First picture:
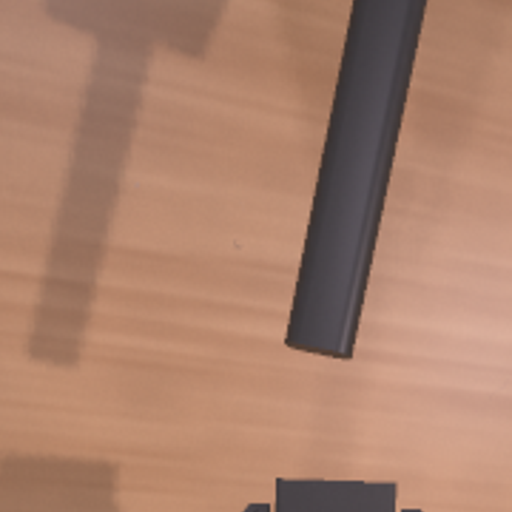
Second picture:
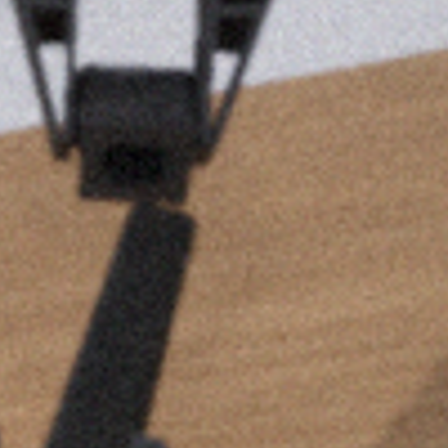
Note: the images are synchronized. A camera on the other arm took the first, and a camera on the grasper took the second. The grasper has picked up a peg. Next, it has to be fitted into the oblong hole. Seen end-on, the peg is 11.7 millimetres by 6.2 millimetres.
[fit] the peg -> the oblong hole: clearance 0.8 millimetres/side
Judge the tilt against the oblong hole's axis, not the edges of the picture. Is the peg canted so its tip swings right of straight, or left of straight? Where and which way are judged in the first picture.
Left
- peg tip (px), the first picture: [318, 351]
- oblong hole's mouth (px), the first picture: [336, 481]
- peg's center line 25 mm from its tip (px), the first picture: [349, 198]
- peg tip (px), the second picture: [161, 224]
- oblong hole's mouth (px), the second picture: [135, 165]
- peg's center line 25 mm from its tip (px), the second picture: [137, 304]
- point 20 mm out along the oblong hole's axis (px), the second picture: [137, 220]
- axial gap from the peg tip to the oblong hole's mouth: 21.6 mm
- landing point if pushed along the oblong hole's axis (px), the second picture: [157, 163]
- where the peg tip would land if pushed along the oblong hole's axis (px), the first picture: [314, 480]

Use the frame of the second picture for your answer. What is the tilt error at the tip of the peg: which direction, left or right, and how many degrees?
Right, 10.1°

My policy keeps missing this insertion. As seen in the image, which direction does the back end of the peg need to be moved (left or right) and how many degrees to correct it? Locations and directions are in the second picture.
Right, 10.1 degrees
